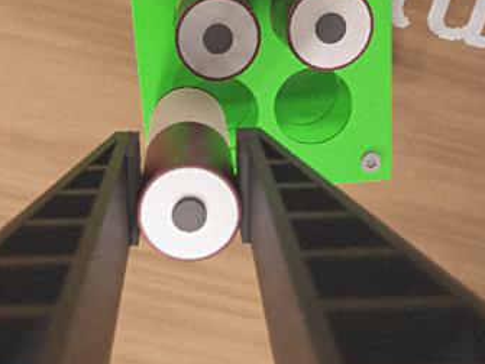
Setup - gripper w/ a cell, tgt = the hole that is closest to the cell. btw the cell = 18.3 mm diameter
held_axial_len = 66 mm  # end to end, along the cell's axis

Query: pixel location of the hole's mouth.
[220, 114]
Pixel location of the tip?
[187, 122]
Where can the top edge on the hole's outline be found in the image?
[221, 75]
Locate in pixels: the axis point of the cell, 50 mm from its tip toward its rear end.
[188, 186]
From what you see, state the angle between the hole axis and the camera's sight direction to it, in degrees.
14°
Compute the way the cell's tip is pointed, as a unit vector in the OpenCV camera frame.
[0.04, -0.35, 0.94]
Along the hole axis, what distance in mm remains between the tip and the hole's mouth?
Can't tell exactly when looking along the axis: about 0 to 9 mm. A look from the side would settle it.
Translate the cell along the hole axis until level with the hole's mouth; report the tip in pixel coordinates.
[187, 116]
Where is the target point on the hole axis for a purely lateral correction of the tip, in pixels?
[220, 120]
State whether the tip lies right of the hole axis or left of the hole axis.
left
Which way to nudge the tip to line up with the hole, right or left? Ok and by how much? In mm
right, 8.1 mm
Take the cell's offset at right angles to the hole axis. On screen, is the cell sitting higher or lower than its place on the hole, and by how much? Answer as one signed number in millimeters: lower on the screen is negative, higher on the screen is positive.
-0.6 mm
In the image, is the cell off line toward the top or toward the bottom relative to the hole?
Toward the bottom
